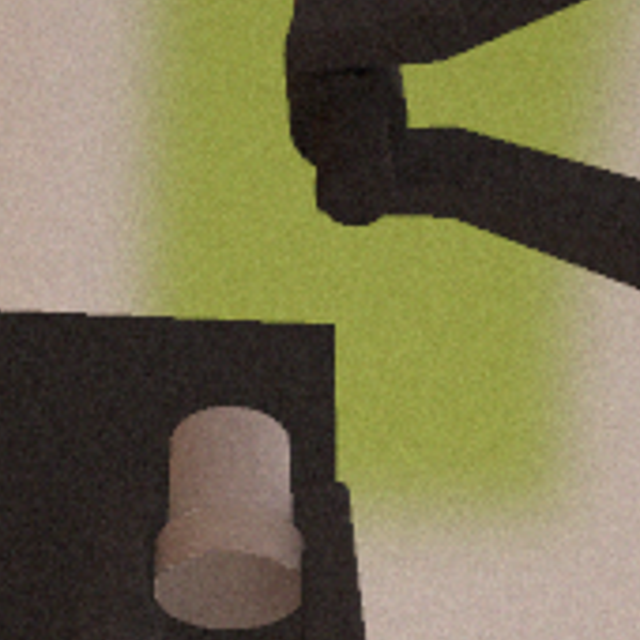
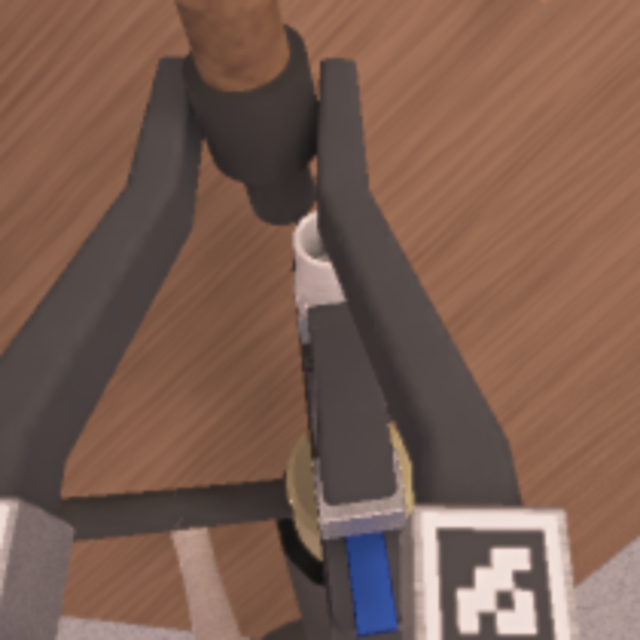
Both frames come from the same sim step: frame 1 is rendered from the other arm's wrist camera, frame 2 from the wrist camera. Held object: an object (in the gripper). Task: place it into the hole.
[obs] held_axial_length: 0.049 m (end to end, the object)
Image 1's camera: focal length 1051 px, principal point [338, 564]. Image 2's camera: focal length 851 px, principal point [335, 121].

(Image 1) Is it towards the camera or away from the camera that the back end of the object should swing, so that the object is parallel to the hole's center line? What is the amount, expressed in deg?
Away, 5°
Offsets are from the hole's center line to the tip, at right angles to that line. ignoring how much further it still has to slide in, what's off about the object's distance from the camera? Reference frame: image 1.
it's too close
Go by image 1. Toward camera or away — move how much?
8.3 mm away from the camera.
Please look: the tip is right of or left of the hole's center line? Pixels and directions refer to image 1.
Right
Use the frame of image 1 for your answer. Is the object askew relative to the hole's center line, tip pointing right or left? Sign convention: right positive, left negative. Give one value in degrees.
+1
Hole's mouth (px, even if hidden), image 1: [230, 445]
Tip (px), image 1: [358, 199]
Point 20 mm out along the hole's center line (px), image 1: [230, 341]
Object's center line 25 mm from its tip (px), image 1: [344, 89]
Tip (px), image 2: [284, 200]
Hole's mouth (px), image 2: [328, 237]
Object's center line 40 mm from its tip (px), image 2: [235, 29]
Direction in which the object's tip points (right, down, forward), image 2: [0.14, 0.70, 0.70]
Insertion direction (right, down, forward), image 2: [0.05, 0.69, 0.72]
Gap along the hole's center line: 40.6 mm
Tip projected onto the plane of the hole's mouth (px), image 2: [301, 319]
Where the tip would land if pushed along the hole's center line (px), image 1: [378, 399]
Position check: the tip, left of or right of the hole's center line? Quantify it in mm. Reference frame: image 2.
Left, 8.1 mm
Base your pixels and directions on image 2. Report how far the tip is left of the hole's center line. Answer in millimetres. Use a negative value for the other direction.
+8.1
